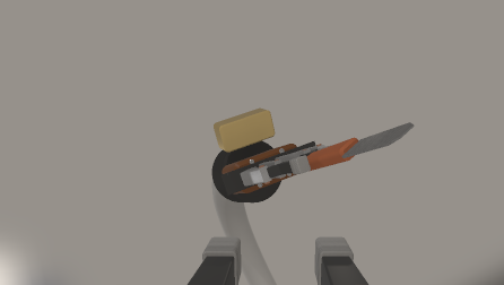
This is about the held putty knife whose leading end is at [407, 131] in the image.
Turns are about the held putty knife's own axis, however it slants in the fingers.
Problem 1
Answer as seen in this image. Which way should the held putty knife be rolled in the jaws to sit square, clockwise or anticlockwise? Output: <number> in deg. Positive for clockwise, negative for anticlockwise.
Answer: 19
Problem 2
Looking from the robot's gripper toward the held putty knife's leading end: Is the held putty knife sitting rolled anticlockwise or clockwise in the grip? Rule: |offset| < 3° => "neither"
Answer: clockwise
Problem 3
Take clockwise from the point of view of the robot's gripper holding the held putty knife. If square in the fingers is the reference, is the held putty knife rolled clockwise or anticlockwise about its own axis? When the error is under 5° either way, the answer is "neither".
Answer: clockwise
